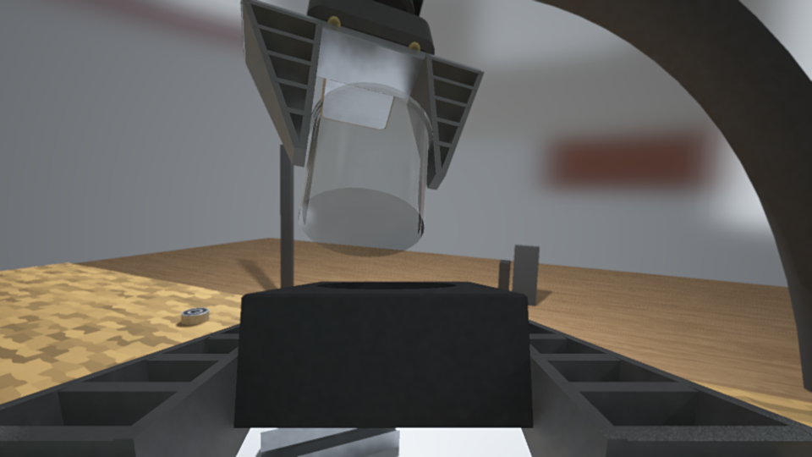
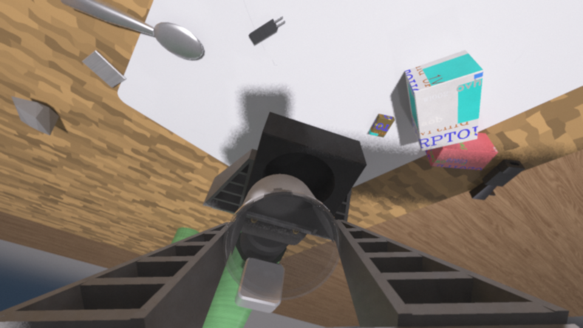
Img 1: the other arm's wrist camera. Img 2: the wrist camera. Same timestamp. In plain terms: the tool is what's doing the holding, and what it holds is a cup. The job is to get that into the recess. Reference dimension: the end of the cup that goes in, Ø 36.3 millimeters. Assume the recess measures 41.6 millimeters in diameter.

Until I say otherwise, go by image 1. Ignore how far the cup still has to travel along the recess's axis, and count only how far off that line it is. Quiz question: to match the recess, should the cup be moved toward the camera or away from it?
Away from it
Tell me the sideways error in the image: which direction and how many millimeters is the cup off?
Left, 8 mm
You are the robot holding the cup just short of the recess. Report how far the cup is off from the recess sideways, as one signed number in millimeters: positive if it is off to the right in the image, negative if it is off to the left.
-8 mm
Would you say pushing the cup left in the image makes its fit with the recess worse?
Yes
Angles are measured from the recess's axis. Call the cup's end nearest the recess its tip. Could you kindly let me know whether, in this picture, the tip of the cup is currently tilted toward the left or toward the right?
The tip is tilted toward the left.
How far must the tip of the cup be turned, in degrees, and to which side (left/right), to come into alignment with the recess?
3 degrees, right
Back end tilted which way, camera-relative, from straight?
Away from the camera.
